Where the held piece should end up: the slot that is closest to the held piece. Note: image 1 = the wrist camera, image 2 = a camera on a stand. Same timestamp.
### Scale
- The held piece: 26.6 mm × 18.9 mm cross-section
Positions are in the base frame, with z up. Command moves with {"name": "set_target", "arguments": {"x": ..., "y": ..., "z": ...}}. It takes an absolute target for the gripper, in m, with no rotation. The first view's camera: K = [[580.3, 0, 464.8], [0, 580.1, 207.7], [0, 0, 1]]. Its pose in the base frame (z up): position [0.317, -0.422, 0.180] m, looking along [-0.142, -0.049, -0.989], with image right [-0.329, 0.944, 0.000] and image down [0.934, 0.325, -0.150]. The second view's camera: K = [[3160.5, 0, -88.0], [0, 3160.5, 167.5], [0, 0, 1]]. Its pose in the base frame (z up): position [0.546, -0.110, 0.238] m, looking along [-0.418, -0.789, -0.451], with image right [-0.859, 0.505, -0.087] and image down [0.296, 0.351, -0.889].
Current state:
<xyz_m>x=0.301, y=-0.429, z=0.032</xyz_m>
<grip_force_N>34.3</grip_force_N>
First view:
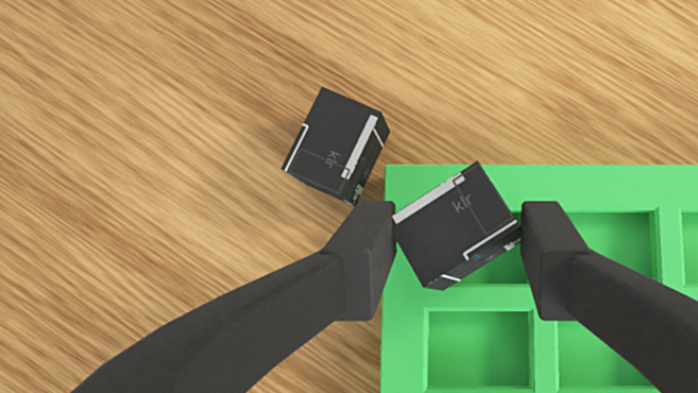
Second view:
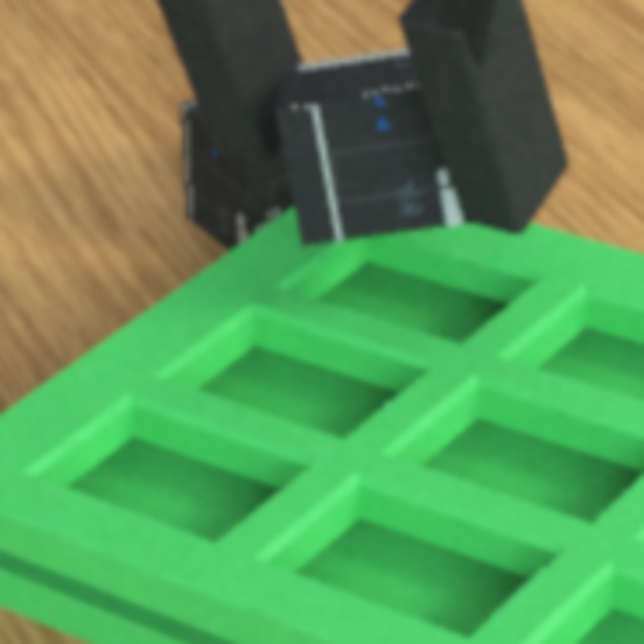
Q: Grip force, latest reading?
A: 34.3 N
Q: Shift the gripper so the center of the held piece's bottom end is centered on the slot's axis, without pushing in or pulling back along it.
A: {"name": "set_target", "arguments": {"x": 0.302, "y": -0.425, "z": 0.032}}
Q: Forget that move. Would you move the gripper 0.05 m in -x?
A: {"name": "set_target", "arguments": {"x": 0.251, "y": -0.429, "z": 0.032}}
